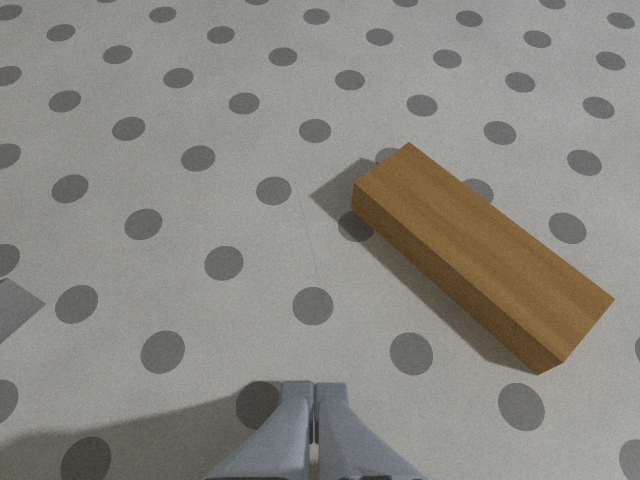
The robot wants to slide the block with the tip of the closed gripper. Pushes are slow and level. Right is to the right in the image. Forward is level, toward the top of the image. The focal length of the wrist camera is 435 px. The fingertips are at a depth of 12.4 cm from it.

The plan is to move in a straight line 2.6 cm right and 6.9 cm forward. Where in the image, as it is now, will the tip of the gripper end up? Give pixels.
(386, 196)

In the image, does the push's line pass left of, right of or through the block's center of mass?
Left of it

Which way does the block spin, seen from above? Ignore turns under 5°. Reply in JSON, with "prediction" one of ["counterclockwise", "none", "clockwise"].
{"prediction": "clockwise"}
